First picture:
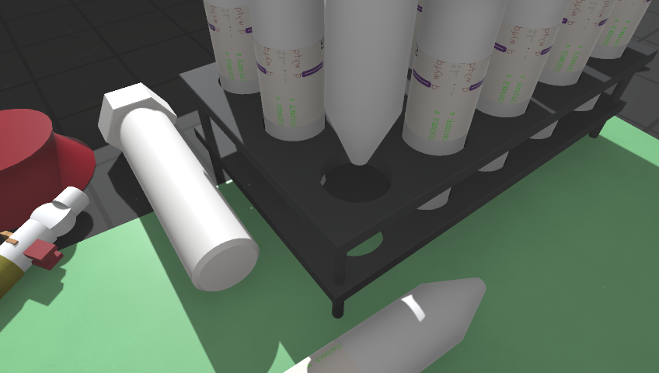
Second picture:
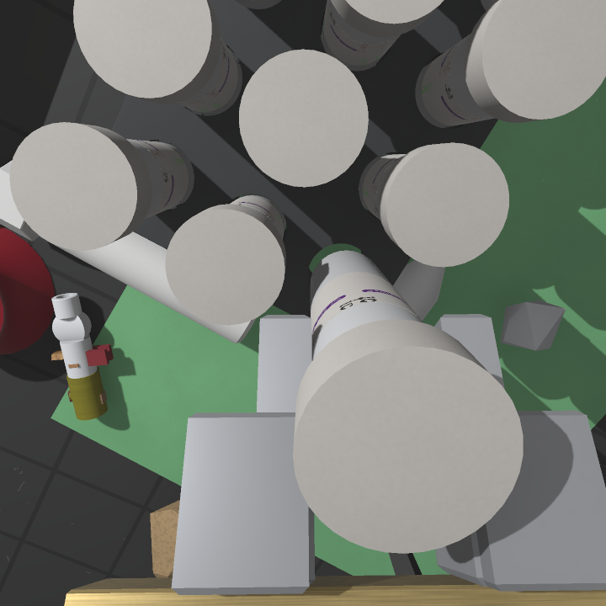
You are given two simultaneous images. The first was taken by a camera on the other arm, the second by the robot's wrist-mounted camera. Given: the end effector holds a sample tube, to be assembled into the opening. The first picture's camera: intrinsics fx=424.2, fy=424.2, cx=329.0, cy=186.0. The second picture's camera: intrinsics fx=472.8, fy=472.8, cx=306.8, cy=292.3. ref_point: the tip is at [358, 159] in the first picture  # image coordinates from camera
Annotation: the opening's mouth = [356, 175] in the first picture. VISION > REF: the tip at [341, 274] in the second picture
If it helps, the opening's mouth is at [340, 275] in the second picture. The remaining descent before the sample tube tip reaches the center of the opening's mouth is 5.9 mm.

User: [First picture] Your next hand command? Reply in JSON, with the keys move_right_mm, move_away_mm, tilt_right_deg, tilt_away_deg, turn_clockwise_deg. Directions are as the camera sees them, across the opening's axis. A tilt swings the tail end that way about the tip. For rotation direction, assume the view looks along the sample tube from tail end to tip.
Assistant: {"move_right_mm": -0.7, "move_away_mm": -2.1, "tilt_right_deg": 0, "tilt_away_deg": -4, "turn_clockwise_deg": 0}
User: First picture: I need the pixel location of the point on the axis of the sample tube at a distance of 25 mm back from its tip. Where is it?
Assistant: [363, 99]
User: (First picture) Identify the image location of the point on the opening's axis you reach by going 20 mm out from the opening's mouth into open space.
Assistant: [358, 132]
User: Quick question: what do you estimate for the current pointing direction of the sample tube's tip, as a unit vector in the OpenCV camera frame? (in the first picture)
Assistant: [-0.01, 0.74, 0.68]
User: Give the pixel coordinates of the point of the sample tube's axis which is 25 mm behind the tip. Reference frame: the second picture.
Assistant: [346, 287]
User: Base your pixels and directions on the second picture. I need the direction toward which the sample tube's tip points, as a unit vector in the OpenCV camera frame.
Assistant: [0.00, -0.22, 0.98]
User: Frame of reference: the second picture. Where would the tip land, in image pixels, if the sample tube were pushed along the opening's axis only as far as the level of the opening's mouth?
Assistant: [340, 270]
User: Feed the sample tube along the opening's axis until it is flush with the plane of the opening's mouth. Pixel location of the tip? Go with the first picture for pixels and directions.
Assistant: [358, 171]
